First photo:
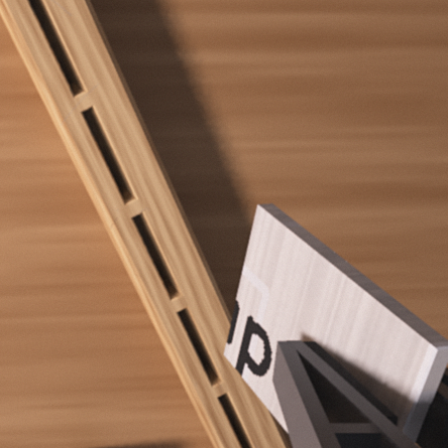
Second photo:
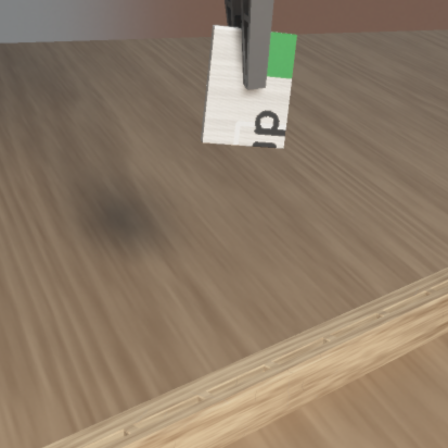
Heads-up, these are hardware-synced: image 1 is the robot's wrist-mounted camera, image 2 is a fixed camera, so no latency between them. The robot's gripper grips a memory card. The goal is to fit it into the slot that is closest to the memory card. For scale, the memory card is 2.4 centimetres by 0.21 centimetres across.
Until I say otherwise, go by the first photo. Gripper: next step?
Tilt the memory card's tail end 7.0° to the left and 7.5° toward the top of the picture, pivoting on its leading end. Roll it 28.2° anticlockwise, as seen from its tail end. Shift the memory card 0.9 mm toward the bottom of the picture. Then guide it straight in.
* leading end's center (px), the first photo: (246, 282)
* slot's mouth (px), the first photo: (110, 156)
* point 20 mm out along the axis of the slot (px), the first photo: (134, 181)
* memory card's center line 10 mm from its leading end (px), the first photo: (286, 322)
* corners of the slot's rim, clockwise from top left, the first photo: (82, 112), (93, 106), (136, 198), (126, 204)
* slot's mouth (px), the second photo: (239, 379)
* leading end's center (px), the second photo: (242, 145)
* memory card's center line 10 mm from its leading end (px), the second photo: (246, 109)
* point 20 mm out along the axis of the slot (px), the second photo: (241, 318)
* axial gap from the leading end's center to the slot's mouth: 73.1 mm
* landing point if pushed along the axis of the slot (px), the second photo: (236, 378)
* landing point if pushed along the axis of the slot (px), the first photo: (112, 153)
